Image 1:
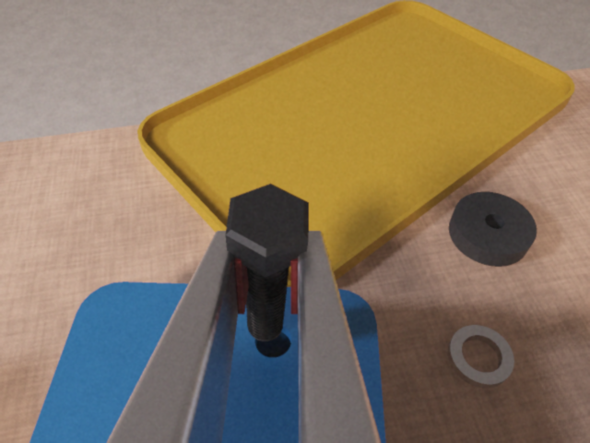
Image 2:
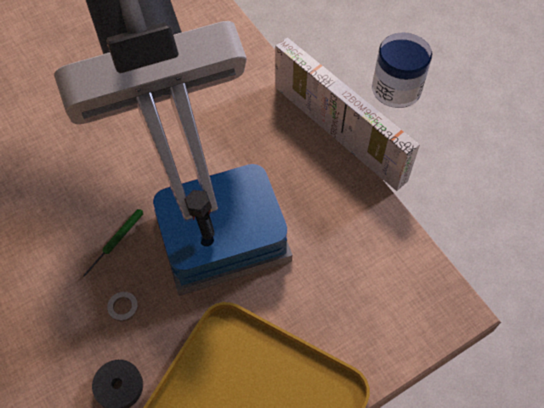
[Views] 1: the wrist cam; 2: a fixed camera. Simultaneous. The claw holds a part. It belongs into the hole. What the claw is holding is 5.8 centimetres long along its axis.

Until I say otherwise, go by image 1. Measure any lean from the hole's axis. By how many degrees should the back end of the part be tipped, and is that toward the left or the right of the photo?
3°, toward the left.
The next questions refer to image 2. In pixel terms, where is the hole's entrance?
x=206, y=240
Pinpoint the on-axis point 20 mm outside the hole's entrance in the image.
x=204, y=229
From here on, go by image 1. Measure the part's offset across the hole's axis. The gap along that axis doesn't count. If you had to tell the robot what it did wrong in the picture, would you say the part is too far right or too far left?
I'd say it's too far left.
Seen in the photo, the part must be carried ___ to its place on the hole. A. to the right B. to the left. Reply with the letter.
A
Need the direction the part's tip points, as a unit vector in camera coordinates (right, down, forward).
[-0.06, 0.61, 0.79]
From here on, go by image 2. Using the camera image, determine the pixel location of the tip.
x=208, y=233
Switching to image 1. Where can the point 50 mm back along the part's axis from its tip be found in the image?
x=267, y=236
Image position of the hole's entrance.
x=273, y=340
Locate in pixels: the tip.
x=265, y=325
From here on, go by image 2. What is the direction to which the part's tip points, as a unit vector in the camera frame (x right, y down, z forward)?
[0.07, 0.49, 0.87]
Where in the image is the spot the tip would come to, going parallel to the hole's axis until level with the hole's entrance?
x=209, y=239
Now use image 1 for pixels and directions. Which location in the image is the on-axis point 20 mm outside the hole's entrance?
x=270, y=312
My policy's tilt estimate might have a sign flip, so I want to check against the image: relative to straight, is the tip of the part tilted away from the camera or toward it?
The tip is tilted away from the camera.
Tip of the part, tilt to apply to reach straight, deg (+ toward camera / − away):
2°
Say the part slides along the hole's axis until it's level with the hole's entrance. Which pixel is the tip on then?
x=266, y=340
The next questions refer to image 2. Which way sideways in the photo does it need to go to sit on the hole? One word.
left
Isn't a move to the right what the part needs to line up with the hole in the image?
No
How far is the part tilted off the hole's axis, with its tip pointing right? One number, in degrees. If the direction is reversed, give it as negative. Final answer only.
4
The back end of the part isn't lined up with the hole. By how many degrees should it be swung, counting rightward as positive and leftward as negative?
+4°
